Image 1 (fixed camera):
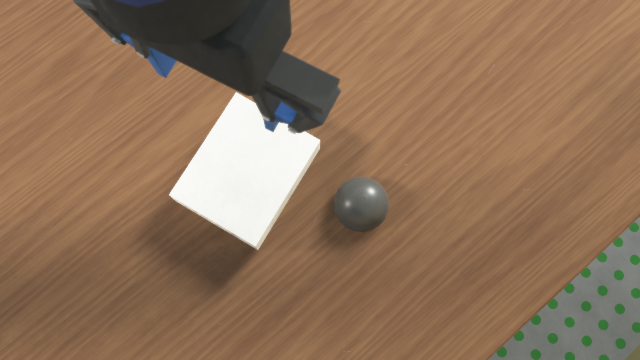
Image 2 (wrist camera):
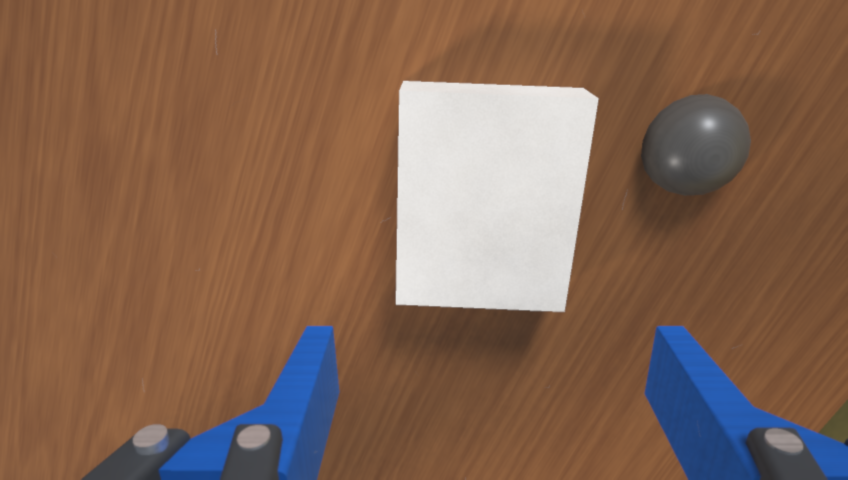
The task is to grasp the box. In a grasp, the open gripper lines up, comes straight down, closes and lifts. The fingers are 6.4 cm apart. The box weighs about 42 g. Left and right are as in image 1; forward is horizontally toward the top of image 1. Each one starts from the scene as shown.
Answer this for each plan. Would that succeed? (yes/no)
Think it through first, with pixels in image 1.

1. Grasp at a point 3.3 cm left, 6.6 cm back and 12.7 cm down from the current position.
Open fingertips: (160, 215) and (235, 255)
Their height above the table: 1.7 cm
Way in: clear.
Between the pads: nothing. They close 0.4 cm to the side of it.
Answer: no

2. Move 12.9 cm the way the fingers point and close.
Open fingertips: (208, 131) and (281, 169)
Their height above the table: 1.5 cm
Way in: a finger hits the box at (286, 156).
Answer: no
